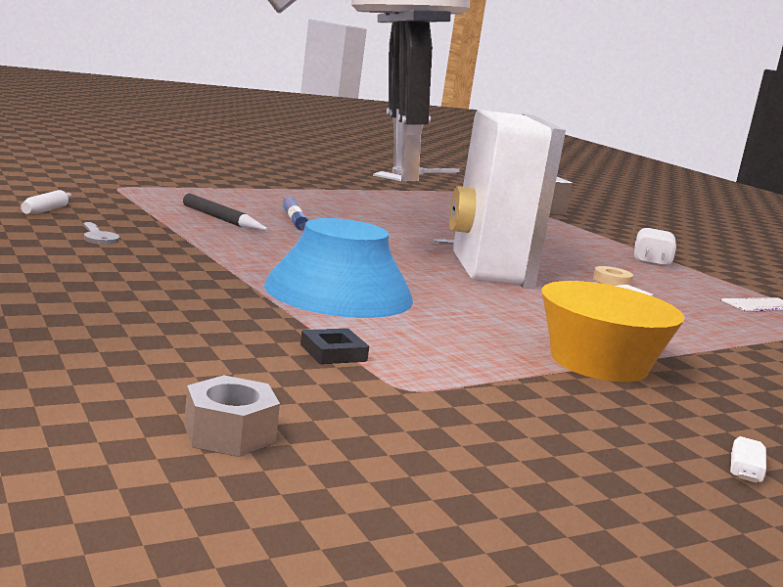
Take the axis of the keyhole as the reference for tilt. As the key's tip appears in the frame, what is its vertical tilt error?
Tip tilted up

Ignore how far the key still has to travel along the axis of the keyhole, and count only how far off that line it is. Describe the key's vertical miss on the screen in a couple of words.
Too far up

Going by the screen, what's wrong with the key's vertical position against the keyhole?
It's high
